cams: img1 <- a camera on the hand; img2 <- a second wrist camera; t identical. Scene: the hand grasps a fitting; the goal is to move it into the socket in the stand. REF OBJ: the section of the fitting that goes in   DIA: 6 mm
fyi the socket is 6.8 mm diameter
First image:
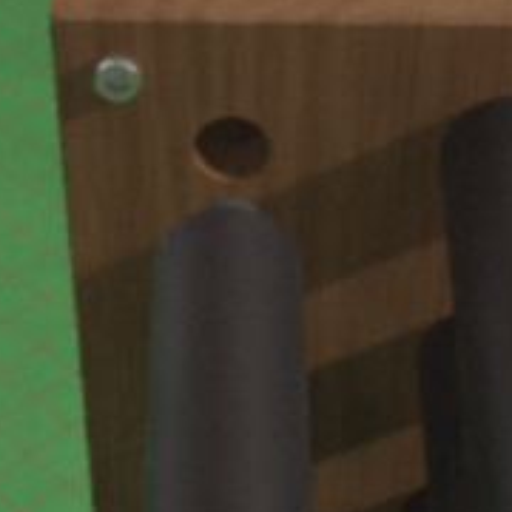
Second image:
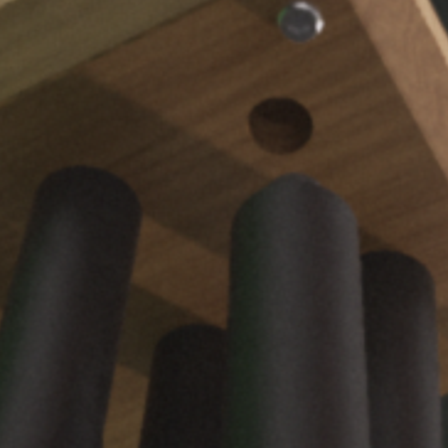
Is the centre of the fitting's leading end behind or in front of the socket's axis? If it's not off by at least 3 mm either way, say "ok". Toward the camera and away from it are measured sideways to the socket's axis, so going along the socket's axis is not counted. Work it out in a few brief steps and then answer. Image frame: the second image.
The second image: leading end at x=294, y=197, socket at x=279, y=126
The first image: leading end at x=227, y=226, socket at x=231, y=149
Let g be the gap along the axis, d the offset away from the second image's camera, and s the offset to the right in the second image
s ≈ 1.9 mm
In the second image it looks 6.5 mm out along the axis: 0.55 g + 0.84 d - 0.01 s = 6.5
In the first image it looks -0.1 mm across the axis (right is positive): 0.86 d + 0.51 s = -0.1
Solving: g = 13.8 mm, d = -1.2 mm
Final answer: ok

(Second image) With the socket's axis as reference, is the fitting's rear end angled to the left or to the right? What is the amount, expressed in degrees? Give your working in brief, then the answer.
Leading end at x=294, y=197
30 mm back along its center line: x=295, y=418
If it were straight, that would be at x=279, y=417
The difference has a component of 16.4 px to the right
At about 12.33 px/mm, that's 16.4 / 12.33 = 1.3 mm
Its rear end leans asin(1.3 / 30) = 2° that way, so its leading end points to the left
Final answer: right, 2°
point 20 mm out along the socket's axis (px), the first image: x=226, y=298
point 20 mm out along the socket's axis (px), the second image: x=269, y=247
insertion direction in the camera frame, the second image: [0.04, -0.73, 0.68]
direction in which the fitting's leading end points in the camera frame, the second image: [0.00, -0.73, 0.68]
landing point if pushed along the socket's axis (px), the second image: x=299, y=116
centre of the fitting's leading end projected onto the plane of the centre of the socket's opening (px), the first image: x=231, y=127
